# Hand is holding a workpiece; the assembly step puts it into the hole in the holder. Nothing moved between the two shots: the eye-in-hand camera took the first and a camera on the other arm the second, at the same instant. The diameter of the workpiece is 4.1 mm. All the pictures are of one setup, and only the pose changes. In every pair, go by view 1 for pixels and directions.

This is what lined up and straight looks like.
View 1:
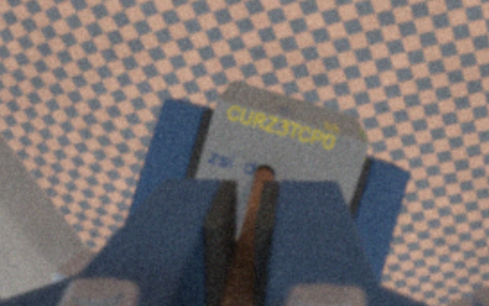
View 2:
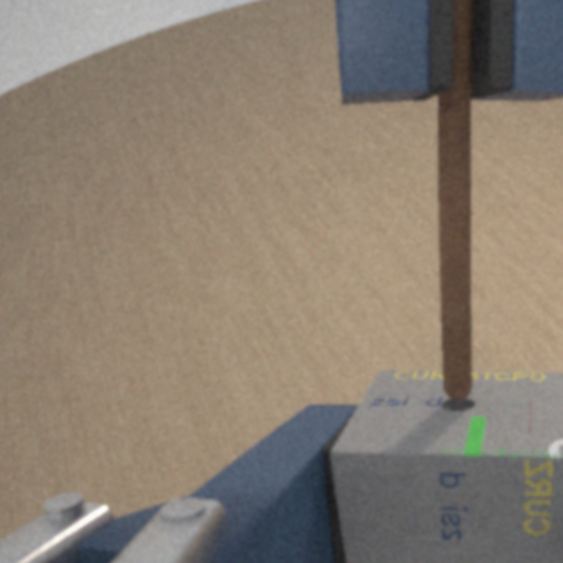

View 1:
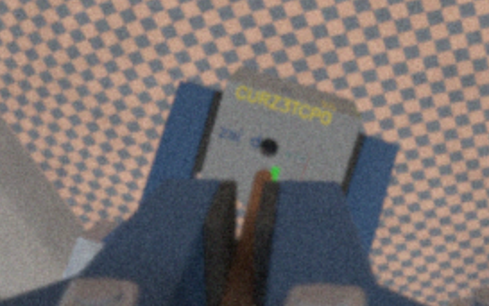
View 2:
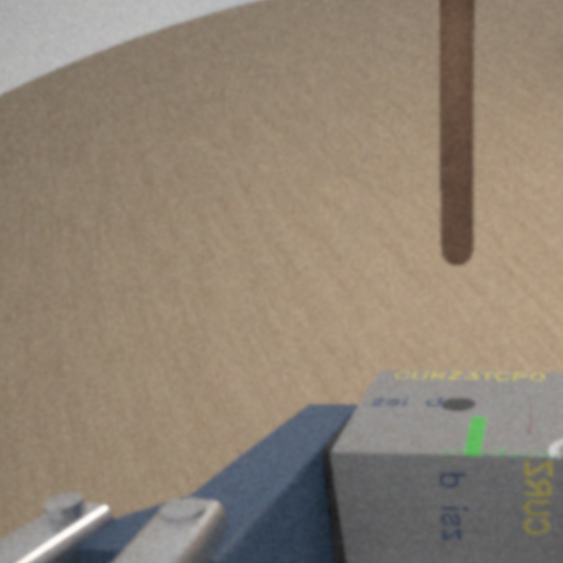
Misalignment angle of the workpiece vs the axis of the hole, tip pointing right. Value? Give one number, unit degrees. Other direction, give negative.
0
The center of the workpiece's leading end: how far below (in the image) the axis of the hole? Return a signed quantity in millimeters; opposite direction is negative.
1.8
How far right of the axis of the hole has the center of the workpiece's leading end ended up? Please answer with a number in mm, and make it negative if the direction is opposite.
0.0
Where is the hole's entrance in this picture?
(268, 147)
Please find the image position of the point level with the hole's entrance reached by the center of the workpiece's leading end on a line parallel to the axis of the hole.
(268, 155)

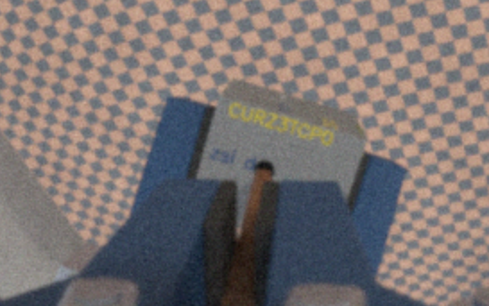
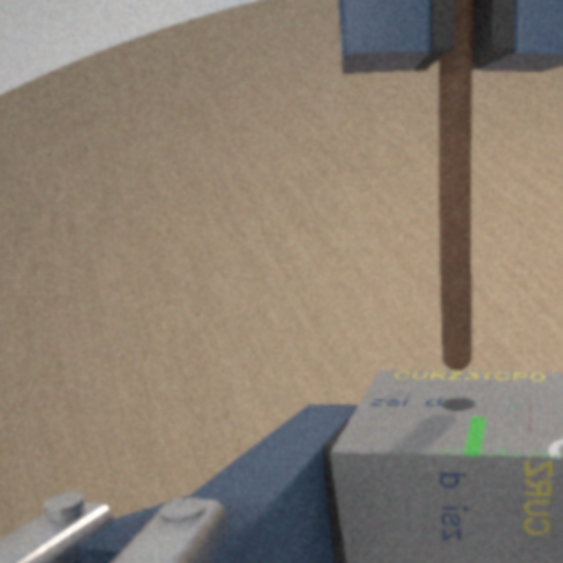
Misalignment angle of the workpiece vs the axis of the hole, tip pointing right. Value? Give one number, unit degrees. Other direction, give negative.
0
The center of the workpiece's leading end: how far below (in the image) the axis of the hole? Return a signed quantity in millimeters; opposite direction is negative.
0.1
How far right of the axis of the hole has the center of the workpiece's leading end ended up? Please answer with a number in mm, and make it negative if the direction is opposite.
0.0
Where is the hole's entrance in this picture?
(264, 170)
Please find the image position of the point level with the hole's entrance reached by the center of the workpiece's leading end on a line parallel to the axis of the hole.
(264, 170)

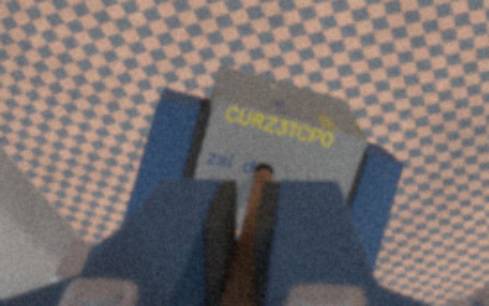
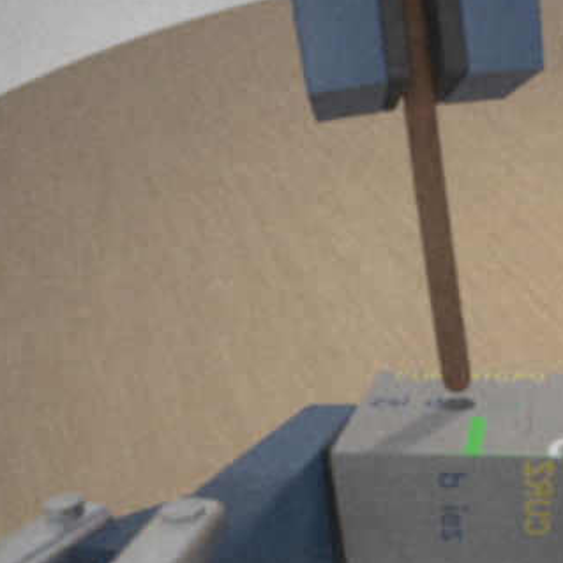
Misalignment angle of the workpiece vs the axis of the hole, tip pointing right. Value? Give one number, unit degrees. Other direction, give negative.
5
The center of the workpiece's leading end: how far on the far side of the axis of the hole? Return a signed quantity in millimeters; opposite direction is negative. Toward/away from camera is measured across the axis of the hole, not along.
-0.1
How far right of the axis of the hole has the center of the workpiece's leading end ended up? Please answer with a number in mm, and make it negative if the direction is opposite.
0.1
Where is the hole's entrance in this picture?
(263, 173)
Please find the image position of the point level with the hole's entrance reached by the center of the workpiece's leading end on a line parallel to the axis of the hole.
(263, 173)

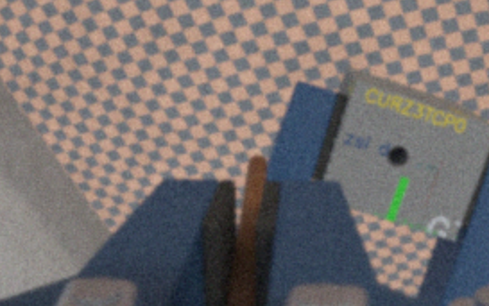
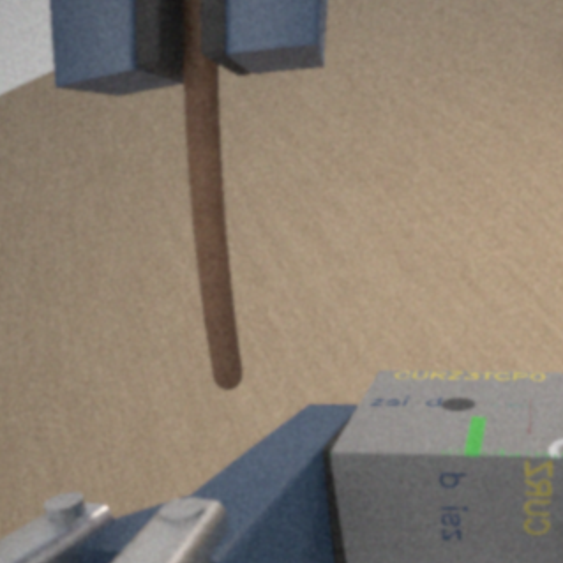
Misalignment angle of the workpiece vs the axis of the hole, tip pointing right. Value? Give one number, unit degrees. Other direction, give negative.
-1
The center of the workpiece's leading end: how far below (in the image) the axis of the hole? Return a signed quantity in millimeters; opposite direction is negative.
-0.1
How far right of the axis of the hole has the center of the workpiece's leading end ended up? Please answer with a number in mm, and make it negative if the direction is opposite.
-30.8
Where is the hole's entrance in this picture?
(398, 156)
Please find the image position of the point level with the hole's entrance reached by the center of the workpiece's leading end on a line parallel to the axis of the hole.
(259, 155)
